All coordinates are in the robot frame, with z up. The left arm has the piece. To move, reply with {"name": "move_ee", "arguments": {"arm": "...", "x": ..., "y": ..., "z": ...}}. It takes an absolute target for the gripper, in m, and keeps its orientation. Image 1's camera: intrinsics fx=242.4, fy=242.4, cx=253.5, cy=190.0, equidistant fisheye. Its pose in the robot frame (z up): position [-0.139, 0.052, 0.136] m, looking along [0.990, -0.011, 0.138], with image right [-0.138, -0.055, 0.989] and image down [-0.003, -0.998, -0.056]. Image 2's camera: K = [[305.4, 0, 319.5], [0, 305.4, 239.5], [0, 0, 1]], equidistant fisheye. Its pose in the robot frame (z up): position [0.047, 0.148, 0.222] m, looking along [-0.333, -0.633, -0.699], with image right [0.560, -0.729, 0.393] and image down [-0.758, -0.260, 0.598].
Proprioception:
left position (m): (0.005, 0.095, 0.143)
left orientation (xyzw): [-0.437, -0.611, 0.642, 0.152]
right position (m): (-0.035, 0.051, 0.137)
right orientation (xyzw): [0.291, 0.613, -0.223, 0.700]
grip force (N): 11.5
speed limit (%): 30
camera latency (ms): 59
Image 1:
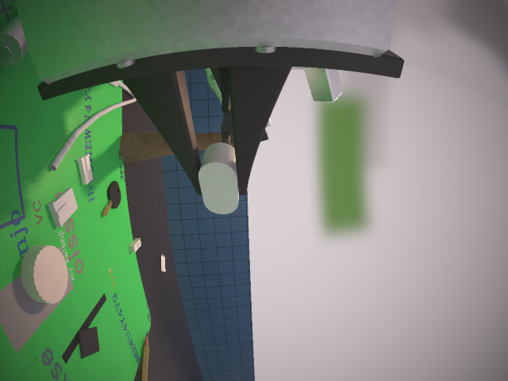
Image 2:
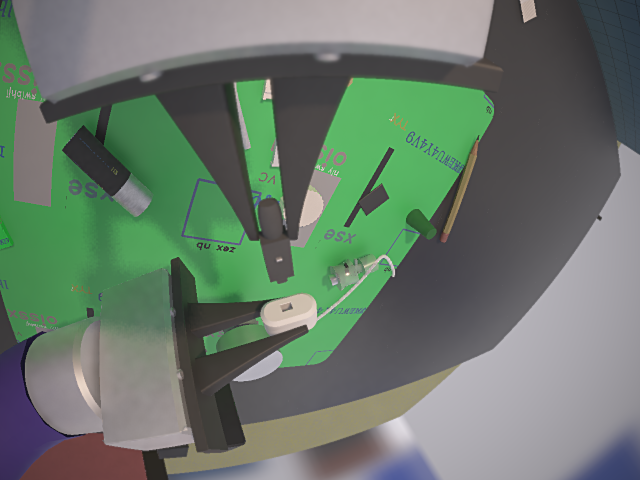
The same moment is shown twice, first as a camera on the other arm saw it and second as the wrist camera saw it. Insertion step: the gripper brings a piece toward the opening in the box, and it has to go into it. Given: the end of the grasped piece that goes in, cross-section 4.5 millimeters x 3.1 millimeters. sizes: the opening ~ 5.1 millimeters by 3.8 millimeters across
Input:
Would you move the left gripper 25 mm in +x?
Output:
{"name": "move_ee", "arguments": {"arm": "left", "x": 0.030, "y": 0.095, "z": 0.143}}
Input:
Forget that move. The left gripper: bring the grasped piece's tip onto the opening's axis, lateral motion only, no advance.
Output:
{"name": "move_ee", "arguments": {"arm": "left", "x": 0.005, "y": 0.095, "z": 0.143}}
